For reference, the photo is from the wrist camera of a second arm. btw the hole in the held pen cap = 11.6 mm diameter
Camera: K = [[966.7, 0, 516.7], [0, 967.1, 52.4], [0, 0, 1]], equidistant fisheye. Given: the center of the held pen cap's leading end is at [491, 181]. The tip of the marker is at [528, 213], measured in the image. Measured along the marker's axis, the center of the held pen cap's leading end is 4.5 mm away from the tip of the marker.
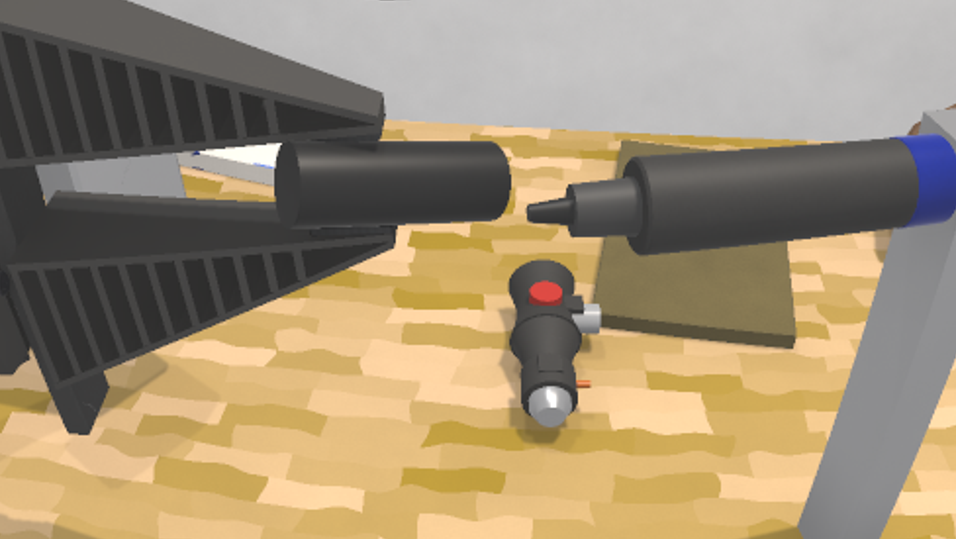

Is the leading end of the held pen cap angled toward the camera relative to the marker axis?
no
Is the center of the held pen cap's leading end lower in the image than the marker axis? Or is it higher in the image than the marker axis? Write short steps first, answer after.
Leading end at [491, 181], marker at [528, 213]
Gap along the axis ≈ 4.5 mm
Pushed straight on, it lands at [515, 179]
Its miss has a component of 34.5 px up in the image
Scale that way ≈ 5.6 px/mm
Offset = 34.5 / 5.6 = 6.2 mm
Final answer: higher
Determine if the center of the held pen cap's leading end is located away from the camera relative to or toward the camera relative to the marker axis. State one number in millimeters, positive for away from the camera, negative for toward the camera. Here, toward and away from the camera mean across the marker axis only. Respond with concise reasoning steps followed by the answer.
Leading end at [491, 181], marker at [528, 213]
Gap along the axis ≈ 4.5 mm
Pushed straight on, it lands at [515, 179]
Its miss has a component of 10.2 px away from the camera
Scale that way ≈ 1.0 px/mm
Offset = 10.2 / 1.0 = 10.2 mm
Final answer: 10.2
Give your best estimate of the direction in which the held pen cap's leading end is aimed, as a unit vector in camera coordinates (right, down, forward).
[0.85, 0.04, 0.52]
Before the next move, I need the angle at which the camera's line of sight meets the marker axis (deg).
79
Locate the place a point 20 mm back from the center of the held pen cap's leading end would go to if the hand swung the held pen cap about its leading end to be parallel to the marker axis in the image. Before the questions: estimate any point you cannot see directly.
[381, 186]
